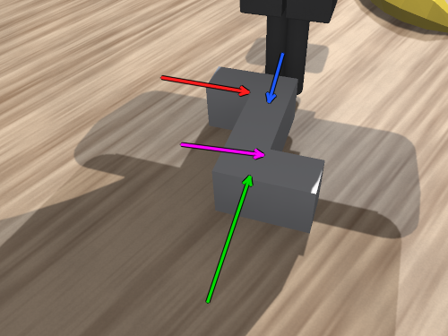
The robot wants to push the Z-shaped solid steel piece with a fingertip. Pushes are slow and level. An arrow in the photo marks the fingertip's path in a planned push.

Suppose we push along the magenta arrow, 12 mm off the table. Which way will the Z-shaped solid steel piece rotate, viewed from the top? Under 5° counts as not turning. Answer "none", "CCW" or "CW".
CCW

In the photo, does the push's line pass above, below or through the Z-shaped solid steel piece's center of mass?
Below it

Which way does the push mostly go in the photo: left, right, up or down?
right
